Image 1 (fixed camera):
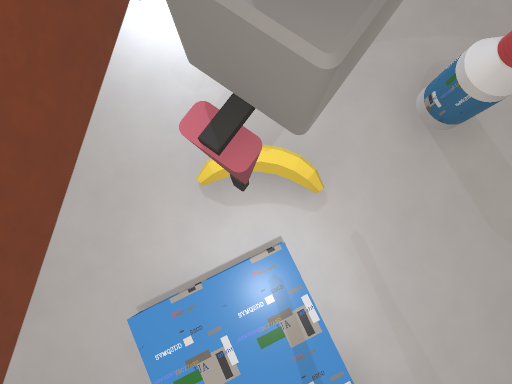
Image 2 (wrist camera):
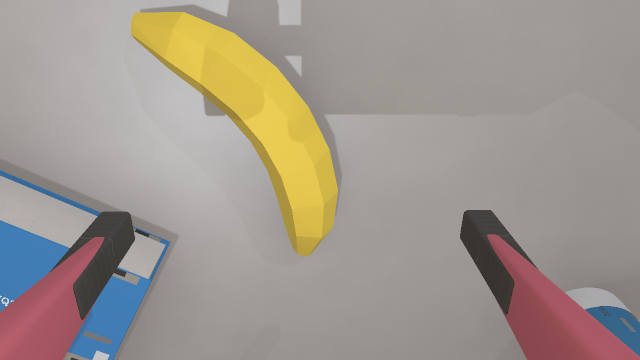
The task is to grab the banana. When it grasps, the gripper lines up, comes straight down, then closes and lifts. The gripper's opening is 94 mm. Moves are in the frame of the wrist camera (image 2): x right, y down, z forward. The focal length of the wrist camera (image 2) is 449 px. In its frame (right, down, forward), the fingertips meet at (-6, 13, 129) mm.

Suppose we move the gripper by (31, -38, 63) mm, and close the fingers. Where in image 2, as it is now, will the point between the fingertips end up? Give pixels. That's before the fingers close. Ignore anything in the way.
(377, 122)

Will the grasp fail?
Yes

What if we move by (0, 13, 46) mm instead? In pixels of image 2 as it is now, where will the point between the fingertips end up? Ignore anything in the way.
(304, 245)

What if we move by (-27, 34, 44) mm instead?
(233, 302)

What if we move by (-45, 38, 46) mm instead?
(190, 310)
